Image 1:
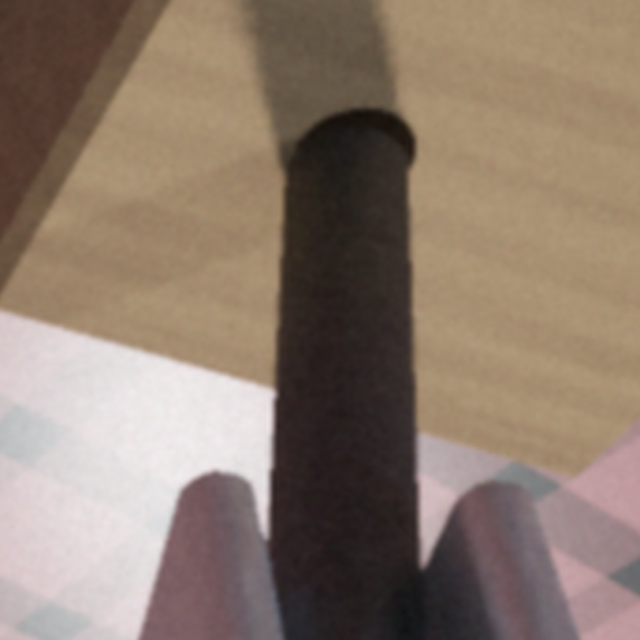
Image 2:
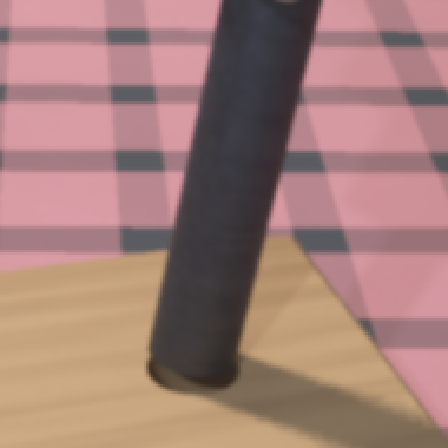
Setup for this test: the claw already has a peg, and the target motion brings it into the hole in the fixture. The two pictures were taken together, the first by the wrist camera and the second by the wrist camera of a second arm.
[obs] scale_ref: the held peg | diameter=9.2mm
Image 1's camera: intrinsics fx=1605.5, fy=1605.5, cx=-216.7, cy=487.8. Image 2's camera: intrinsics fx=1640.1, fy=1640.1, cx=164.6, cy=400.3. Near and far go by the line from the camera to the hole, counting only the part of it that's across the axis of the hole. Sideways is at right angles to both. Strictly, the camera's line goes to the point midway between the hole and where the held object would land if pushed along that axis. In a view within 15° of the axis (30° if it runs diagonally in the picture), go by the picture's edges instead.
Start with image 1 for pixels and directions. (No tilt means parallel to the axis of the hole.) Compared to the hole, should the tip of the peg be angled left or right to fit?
Left.
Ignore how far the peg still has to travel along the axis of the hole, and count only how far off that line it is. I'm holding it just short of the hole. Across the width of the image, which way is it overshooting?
To the left.
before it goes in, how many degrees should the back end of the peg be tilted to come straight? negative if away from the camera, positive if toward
-5.4°
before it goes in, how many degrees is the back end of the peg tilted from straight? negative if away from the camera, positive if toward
+5.4°
